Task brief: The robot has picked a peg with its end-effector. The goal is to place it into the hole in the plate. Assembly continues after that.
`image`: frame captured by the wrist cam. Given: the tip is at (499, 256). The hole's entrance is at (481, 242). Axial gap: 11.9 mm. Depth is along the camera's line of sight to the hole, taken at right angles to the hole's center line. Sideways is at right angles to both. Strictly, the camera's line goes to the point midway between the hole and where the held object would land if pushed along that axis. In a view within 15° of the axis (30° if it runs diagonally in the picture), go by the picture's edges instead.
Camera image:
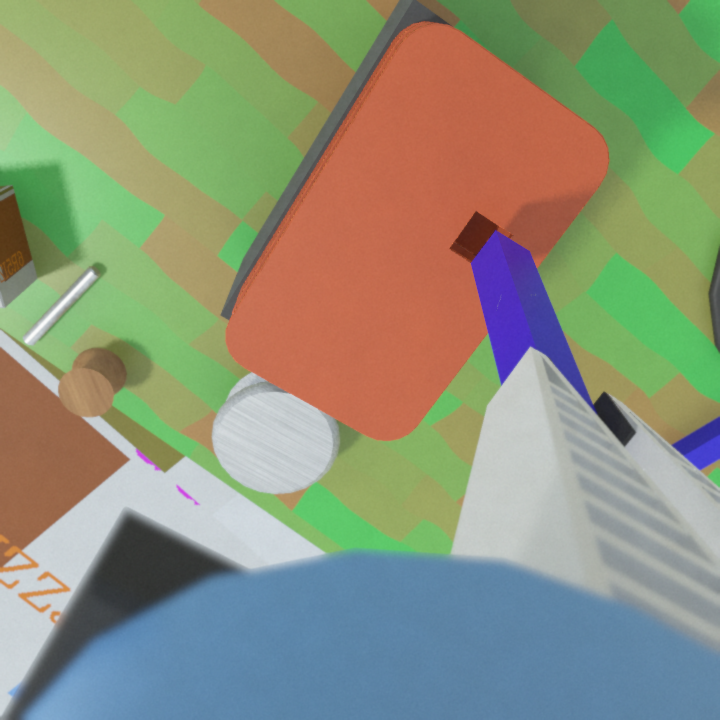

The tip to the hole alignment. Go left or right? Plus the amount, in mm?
Left, 2.3 mm
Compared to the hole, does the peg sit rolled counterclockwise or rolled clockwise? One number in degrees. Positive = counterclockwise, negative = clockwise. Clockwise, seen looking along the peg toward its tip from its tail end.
1
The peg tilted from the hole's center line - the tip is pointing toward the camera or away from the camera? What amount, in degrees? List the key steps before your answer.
Tip at (499, 256)
30 mm back along its center line: (517, 310)
If it were straight, that would be at (523, 294)
The difference has a component of 11.4 px away from the camera
At about 4.07 px/mm, that's 11.4 / 4.07 = 2.8 mm
Its tail end leans asin(2.8 / 30) = 5° that way, so its tip points toward the camera
=> Toward, 5 deg
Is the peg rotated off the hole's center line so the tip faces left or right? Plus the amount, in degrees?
Right, 6 deg
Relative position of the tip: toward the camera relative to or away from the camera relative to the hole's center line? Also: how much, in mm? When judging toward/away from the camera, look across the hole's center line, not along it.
Away, 2.0 mm
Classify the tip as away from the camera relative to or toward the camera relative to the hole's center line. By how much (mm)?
Away, 2.0 mm
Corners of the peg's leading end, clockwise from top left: (496, 232), (525, 250), (503, 279), (473, 261)
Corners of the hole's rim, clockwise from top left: (476, 211), (512, 235), (485, 272), (449, 248)
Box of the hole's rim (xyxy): [449, 211, 512, 272]
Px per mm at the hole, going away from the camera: 3.5
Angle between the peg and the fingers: 11 deg
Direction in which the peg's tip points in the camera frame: [0.01, -0.52, 0.85]
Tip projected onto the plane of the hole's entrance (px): (492, 243)
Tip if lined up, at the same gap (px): (488, 254)
